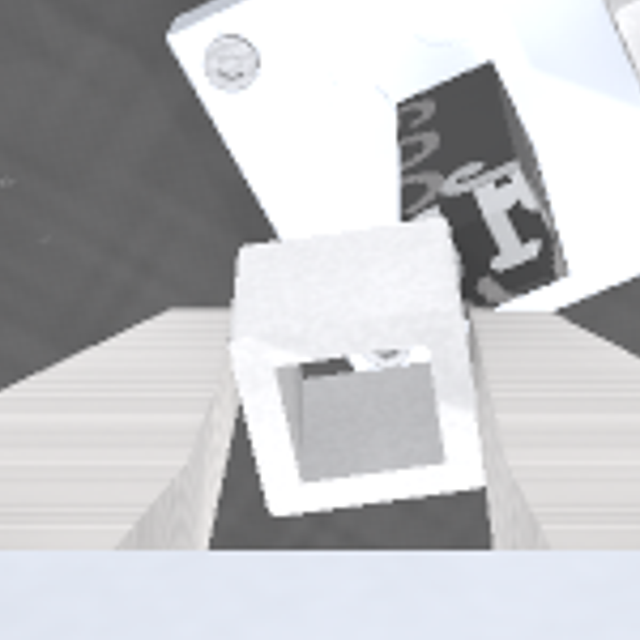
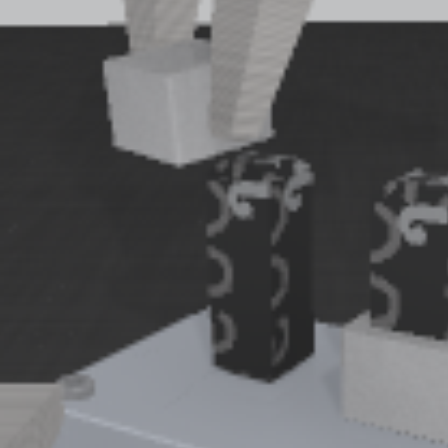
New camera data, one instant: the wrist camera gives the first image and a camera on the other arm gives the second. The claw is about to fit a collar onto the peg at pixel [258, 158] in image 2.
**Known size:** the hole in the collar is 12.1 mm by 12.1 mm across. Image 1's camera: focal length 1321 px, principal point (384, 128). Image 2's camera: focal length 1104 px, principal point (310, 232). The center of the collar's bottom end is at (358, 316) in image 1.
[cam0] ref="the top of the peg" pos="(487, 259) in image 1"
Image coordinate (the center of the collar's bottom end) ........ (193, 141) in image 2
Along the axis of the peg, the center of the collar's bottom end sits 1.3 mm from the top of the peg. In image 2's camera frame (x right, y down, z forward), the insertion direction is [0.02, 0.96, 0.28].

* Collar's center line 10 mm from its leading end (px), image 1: (361, 386)
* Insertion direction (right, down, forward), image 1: [0.00, -0.36, 0.93]
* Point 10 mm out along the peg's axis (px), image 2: (256, 93)
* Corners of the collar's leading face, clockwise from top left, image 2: (113, 146), (206, 119), (275, 137), (179, 167)
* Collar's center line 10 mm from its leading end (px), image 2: (186, 79)
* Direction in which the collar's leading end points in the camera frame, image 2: [0.08, 0.93, 0.36]
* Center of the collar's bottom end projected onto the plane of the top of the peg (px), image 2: (194, 150)
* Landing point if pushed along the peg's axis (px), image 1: (358, 309)
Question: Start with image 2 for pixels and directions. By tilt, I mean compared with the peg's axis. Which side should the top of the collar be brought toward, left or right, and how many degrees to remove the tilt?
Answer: Right, 4°
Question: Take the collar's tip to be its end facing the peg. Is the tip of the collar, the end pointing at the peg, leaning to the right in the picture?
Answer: Yes
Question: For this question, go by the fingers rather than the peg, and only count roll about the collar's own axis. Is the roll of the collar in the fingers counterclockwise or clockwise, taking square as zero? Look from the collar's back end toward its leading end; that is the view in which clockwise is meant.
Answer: Counterclockwise
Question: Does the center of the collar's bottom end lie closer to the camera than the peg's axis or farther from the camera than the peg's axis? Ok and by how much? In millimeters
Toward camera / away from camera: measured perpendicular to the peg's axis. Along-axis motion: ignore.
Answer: 7.9 mm farther
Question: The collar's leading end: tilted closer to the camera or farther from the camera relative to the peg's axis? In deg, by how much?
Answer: 5 deg farther
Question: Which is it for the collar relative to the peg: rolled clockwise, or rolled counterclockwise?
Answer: Clockwise
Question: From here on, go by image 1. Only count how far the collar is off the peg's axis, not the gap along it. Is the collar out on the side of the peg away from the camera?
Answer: Yes
